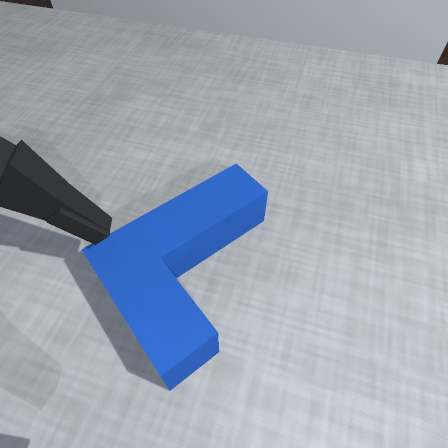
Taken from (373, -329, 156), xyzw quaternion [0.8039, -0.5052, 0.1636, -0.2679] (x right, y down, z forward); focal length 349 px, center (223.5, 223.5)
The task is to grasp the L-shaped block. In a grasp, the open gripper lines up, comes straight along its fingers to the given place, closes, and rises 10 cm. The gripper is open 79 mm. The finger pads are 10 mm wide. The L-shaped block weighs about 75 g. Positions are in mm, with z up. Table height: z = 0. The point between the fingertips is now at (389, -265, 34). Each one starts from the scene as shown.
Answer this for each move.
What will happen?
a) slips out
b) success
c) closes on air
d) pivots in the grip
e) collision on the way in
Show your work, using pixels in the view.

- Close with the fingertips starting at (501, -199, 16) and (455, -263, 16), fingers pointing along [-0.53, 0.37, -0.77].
Open fingertips: (126, 136) and (180, 227)
Their height above the table: 16 mm
Way in: a finger hits the L-shaped block at (204, 208).
Answer: e

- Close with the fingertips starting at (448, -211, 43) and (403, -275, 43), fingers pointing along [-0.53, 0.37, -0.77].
Open fingertips: (68, 163) and (125, 302)
Their height above the table: 43 mm
Way in: clear.
Between the pads: nothing. They close 19 mm short of it.
Answer: c

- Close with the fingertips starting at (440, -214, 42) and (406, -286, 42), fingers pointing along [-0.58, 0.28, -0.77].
Open fingertips: (63, 179) and (155, 308)
Their height above the table: 42 mm
Way in: clear.
Between the pads: nothing. They close 18 mm short of it.
Answer: c
